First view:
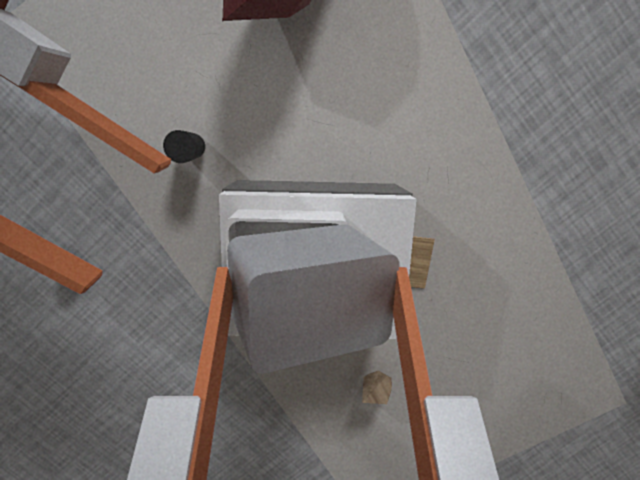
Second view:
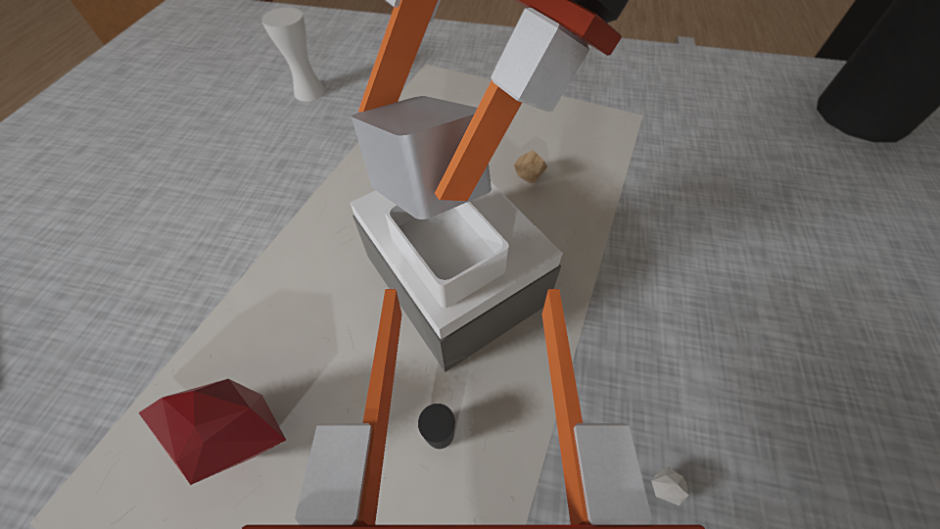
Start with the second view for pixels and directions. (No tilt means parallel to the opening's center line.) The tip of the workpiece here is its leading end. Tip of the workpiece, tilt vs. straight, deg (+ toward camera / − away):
22°

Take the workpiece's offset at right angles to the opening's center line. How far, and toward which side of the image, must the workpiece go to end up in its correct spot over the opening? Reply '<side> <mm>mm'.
right 6mm

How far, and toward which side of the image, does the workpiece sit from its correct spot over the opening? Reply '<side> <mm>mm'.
left 6mm

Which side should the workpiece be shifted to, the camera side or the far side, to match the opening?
The camera side, 2 mm.

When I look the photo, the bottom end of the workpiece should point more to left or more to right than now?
left

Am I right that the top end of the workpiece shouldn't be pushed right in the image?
No

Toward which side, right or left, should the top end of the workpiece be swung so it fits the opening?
right
